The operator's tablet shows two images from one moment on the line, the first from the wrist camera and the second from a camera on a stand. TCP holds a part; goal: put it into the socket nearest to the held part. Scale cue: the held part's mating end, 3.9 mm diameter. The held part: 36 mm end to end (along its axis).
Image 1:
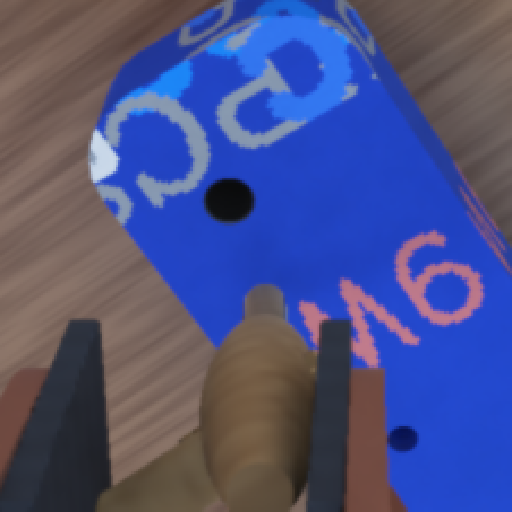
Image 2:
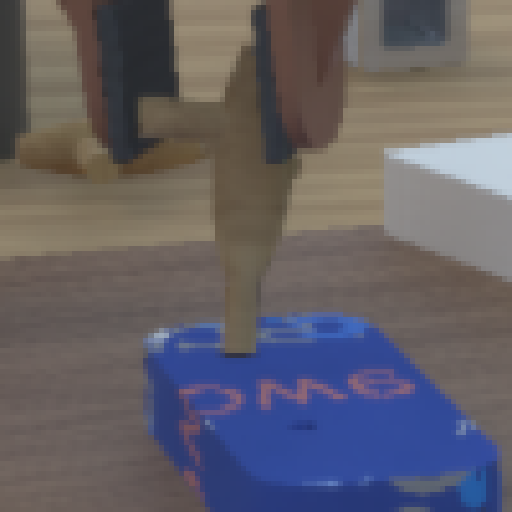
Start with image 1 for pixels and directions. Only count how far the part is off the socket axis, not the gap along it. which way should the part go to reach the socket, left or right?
left
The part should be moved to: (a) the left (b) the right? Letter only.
a
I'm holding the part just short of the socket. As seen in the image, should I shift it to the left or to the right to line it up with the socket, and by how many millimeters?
To the left, 3.9 mm
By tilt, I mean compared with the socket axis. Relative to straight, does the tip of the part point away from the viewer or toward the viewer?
away
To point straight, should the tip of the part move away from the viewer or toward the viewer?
toward
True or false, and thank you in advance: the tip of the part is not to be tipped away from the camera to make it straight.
True
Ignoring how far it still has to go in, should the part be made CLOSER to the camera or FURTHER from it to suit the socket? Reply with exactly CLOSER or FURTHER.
CLOSER
